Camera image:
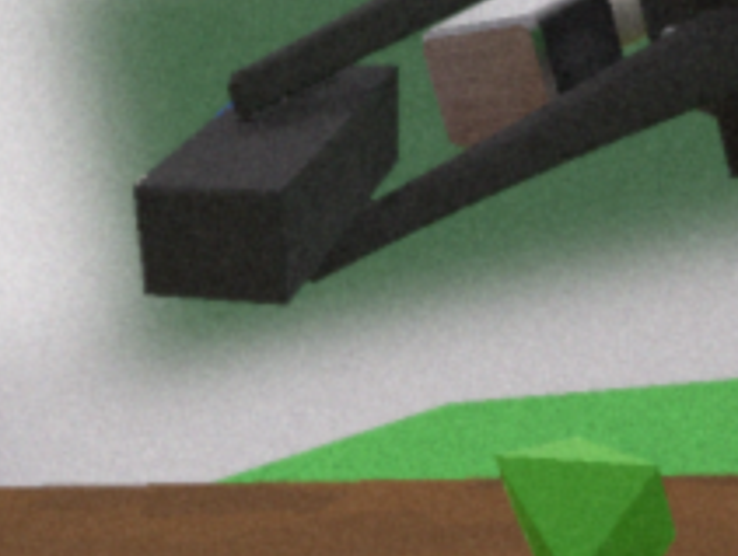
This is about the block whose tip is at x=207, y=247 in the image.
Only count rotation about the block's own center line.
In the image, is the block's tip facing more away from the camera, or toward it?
Toward

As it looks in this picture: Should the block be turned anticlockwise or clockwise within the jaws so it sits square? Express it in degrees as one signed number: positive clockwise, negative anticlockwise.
-17

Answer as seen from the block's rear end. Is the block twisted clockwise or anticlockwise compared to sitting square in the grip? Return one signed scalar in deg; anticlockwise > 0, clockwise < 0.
17

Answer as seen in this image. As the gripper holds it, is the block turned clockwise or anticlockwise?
Clockwise
